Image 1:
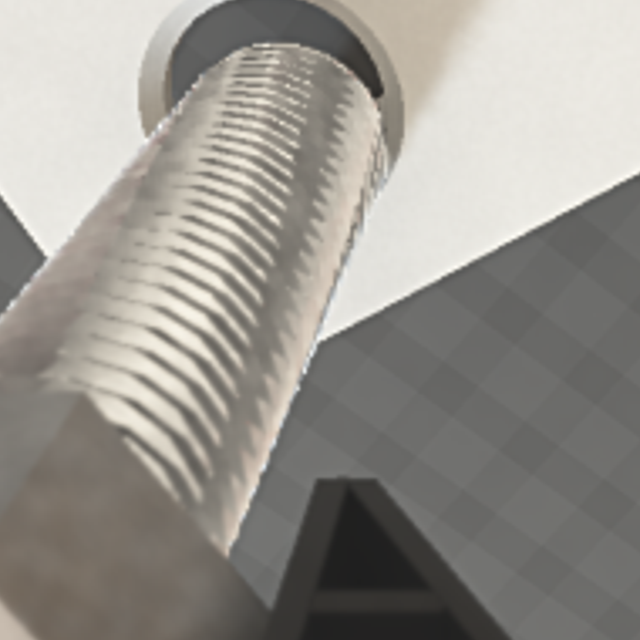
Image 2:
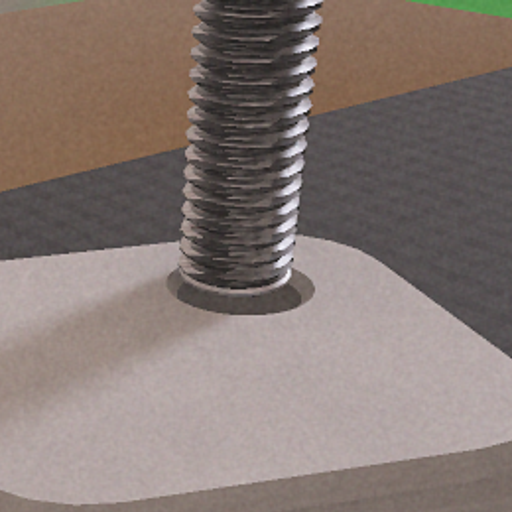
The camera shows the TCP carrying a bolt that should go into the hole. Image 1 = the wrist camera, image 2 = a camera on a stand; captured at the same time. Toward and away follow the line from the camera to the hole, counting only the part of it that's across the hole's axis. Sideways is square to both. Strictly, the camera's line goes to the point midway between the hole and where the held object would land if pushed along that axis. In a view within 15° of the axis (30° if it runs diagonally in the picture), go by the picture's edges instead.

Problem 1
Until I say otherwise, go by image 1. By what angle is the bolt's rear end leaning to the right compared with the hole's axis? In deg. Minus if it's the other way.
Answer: -1.1

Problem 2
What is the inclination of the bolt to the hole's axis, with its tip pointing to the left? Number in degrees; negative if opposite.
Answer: -1.1

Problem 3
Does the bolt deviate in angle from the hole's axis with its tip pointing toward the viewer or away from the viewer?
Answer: away

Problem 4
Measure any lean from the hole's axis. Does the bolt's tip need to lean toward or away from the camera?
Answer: It needs to lean toward the camera.

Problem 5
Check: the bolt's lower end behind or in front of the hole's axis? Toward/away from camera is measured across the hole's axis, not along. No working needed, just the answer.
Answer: behind

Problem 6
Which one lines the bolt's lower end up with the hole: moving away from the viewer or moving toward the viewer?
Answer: toward
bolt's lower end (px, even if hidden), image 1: (287, 141)
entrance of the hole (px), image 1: (271, 110)
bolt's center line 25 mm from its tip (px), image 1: (237, 225)
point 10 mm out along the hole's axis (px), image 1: (252, 144)
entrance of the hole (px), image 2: (239, 284)
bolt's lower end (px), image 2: (233, 275)
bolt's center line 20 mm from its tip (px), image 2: (243, 163)
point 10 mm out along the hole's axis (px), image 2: (244, 229)
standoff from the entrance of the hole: 0.5 mm
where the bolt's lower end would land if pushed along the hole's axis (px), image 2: (233, 277)
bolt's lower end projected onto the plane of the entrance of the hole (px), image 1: (288, 139)
